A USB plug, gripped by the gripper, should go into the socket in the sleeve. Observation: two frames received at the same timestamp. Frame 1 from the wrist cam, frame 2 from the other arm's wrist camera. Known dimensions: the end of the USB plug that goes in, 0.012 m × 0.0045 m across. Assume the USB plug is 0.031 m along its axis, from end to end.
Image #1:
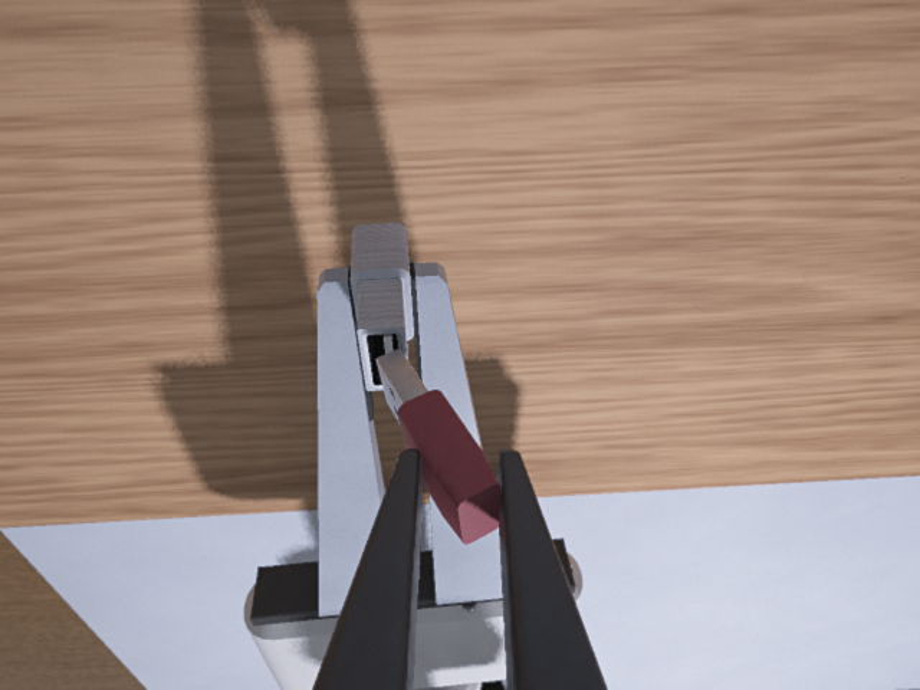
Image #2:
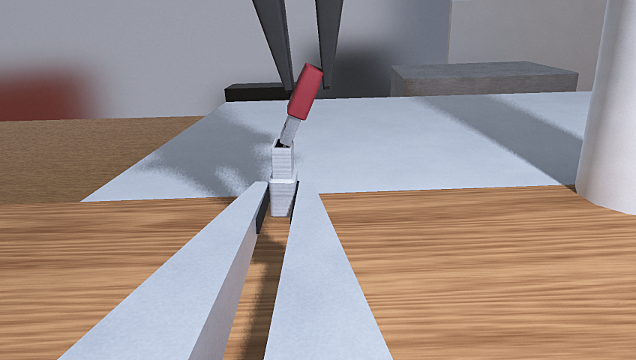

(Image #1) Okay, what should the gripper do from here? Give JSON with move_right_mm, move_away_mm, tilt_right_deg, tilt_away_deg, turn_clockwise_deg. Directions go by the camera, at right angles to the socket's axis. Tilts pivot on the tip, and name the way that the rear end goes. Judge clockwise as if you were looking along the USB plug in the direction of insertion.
{"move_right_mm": -1.3, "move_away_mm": -2.1, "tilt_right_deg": -23, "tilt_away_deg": 2, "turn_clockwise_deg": 5}
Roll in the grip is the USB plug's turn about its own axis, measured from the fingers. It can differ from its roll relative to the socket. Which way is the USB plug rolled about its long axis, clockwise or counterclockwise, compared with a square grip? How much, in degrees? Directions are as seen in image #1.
5° counterclockwise
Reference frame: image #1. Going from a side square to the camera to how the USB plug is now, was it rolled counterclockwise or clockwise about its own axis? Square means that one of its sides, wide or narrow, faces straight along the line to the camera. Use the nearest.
Clockwise
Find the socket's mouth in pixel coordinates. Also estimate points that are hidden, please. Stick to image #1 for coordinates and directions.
[384, 360]
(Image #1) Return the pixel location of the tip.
[392, 375]
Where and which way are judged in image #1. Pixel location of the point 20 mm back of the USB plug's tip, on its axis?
[445, 458]
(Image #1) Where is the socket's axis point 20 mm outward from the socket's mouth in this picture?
[386, 453]
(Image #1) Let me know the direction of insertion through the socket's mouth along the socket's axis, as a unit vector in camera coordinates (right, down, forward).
[-0.10, -0.69, 0.71]
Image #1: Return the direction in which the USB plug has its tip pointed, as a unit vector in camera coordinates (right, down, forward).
[-0.48, -0.61, 0.63]
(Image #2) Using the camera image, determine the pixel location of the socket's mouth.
[282, 143]
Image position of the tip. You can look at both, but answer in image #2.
[285, 140]
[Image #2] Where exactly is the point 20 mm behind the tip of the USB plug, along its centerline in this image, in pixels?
[303, 94]
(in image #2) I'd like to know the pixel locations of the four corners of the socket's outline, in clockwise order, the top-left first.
[277, 139], [290, 139], [287, 147], [274, 147]
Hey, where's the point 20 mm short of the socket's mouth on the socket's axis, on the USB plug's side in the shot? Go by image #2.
[281, 94]
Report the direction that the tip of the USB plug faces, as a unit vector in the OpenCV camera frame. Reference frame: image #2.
[-0.39, 0.86, 0.33]
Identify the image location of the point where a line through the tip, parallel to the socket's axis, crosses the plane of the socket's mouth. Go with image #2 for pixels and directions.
[285, 144]
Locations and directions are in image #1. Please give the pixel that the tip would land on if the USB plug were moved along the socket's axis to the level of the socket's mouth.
[392, 368]
